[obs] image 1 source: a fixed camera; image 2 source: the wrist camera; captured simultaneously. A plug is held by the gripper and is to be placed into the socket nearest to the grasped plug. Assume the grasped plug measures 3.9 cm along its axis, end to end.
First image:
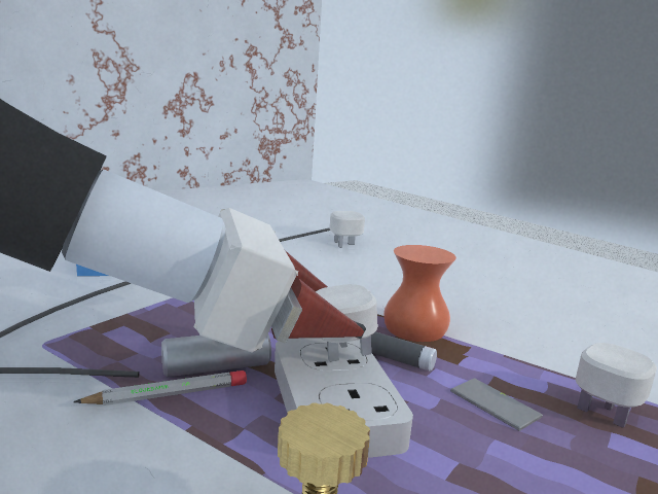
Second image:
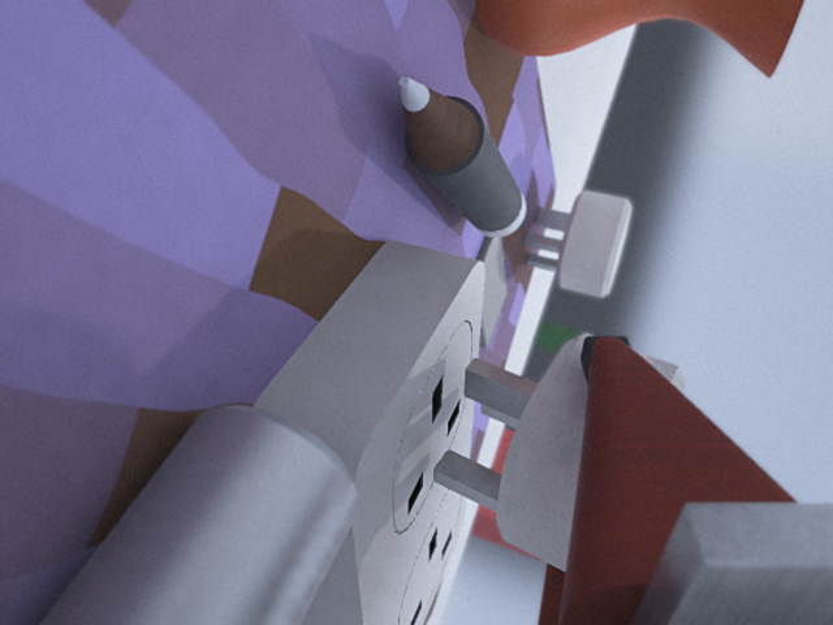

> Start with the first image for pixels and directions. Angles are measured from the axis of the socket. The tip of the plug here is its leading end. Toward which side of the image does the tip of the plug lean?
Right

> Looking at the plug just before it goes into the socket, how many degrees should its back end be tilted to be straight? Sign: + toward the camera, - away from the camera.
-2°

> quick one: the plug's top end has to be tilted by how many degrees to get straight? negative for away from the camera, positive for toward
-2°

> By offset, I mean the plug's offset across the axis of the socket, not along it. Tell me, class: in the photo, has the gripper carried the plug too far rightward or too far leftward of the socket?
It has carried it too far rightward.

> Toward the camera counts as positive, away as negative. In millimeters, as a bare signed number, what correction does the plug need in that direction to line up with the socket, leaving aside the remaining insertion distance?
3

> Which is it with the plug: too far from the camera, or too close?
Too far from the camera, 3 mm.

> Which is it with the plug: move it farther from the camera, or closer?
Move it closer to the camera, 3 mm.
